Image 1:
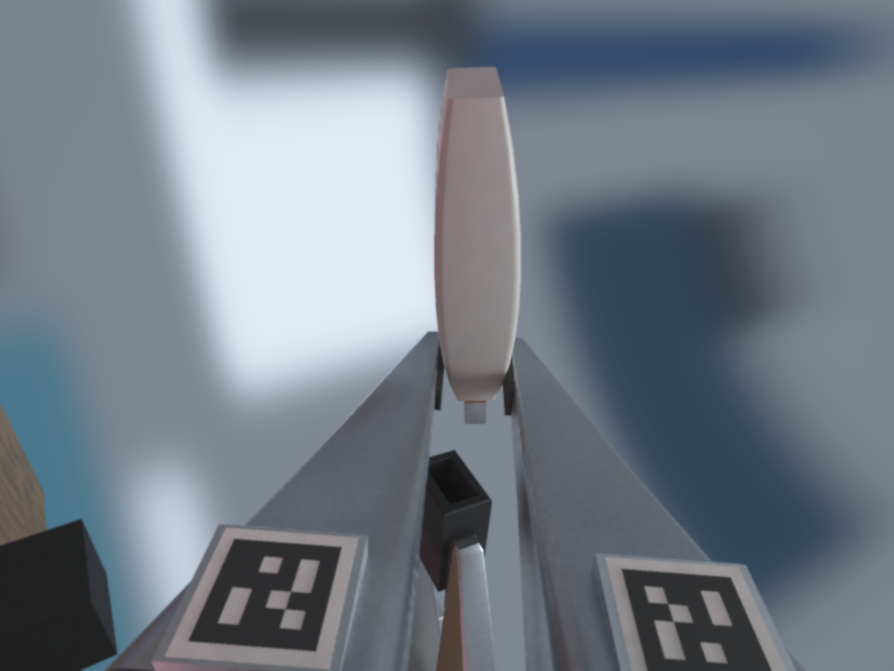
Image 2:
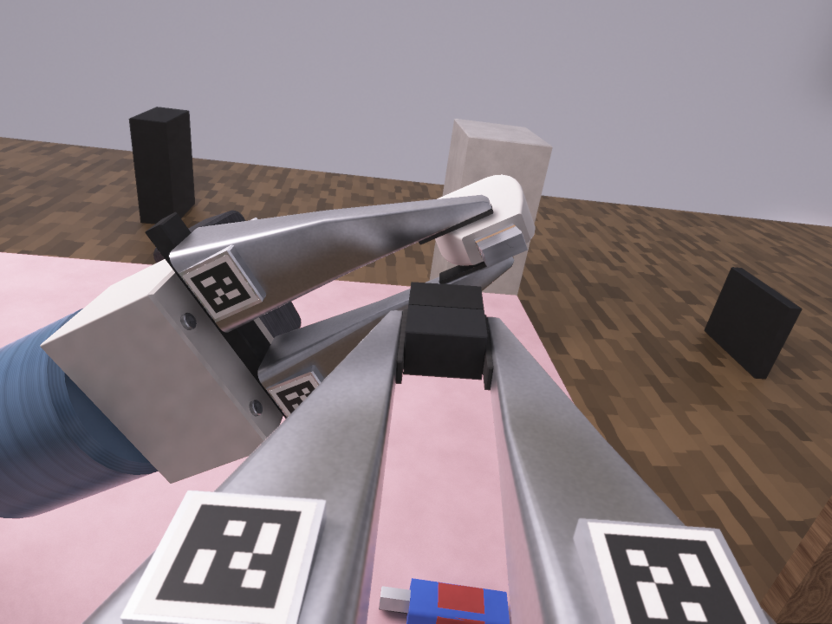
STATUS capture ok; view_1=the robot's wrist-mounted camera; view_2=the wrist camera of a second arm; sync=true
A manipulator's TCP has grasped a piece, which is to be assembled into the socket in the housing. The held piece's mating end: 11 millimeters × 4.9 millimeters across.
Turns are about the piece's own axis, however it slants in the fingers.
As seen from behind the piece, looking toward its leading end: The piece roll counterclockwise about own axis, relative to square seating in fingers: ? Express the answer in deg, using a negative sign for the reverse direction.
3
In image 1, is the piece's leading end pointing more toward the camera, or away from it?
Away
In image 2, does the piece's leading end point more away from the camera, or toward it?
Toward
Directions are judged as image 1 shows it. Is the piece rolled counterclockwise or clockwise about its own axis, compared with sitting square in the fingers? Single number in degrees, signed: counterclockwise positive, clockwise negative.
3
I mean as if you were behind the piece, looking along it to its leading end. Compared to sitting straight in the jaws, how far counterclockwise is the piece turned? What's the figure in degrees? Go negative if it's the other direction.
3
